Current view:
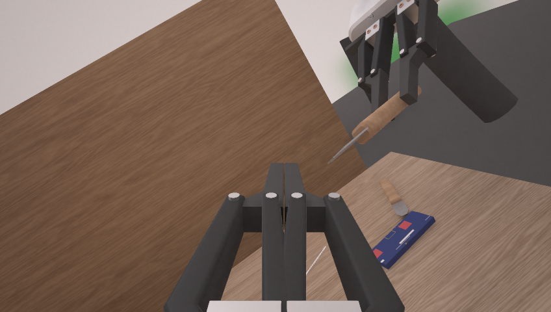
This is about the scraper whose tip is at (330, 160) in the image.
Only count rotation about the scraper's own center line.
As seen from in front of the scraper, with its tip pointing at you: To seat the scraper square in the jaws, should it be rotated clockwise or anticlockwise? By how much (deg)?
clockwise, 16 degrees
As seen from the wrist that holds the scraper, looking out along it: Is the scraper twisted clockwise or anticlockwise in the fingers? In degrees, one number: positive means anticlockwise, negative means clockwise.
-16
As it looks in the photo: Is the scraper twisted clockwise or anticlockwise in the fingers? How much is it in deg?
anticlockwise, 16 degrees
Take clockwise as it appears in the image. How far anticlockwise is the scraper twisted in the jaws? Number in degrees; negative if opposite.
16
